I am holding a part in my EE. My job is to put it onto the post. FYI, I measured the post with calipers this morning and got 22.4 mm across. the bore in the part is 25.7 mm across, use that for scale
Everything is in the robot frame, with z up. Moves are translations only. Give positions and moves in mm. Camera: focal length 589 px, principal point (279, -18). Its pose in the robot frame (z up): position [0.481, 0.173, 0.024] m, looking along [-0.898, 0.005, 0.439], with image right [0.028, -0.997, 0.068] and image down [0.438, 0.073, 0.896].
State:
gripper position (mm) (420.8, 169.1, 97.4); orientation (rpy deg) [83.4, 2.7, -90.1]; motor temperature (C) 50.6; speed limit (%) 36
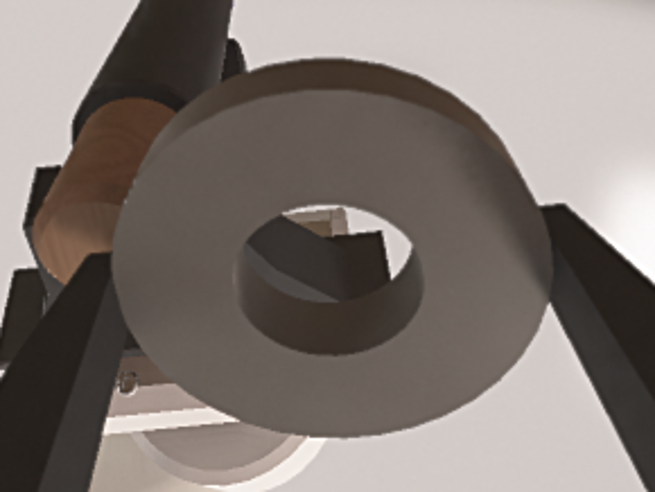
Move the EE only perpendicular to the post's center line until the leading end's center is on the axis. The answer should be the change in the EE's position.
(0.1, 34.5, 2.0)
